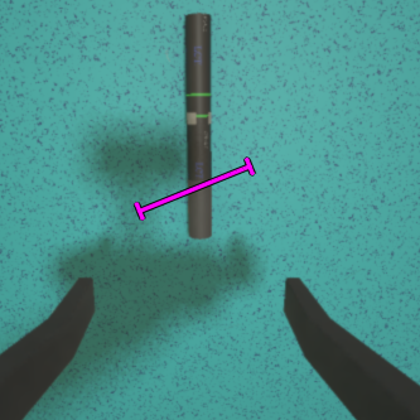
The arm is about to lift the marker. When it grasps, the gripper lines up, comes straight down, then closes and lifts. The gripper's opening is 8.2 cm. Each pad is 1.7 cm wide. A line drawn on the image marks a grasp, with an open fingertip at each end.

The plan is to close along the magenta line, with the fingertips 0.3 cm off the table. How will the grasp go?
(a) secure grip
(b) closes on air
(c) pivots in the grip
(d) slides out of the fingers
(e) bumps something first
a
